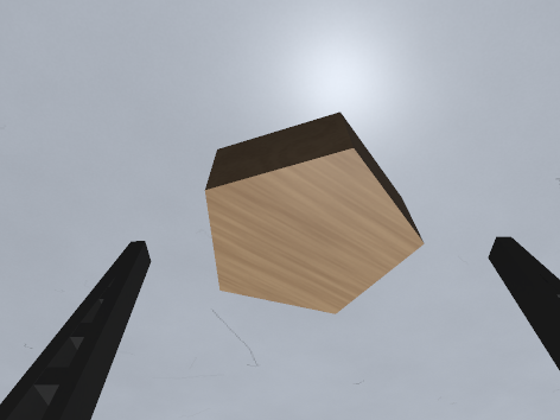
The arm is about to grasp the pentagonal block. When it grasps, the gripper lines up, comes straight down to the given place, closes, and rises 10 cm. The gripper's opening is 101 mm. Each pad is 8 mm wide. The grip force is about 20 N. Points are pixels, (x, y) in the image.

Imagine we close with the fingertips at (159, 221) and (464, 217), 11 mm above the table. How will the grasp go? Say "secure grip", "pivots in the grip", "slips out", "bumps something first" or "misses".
secure grip
